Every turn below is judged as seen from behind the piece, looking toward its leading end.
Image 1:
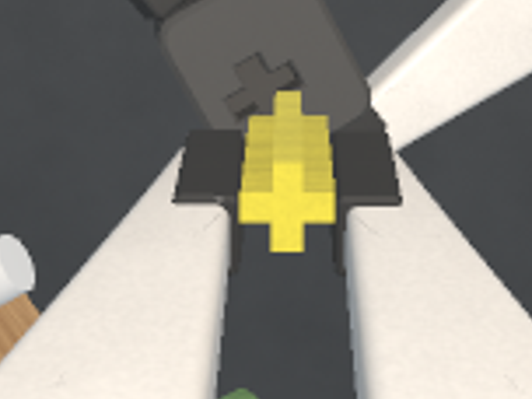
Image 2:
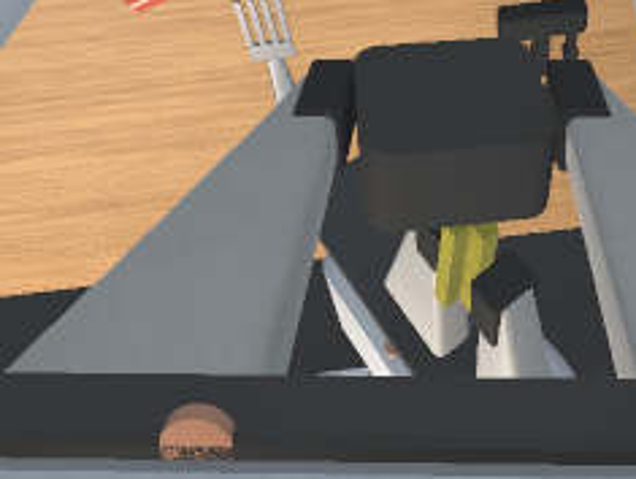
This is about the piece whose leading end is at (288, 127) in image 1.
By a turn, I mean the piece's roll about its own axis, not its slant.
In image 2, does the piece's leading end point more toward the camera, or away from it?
toward

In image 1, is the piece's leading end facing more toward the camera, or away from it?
away
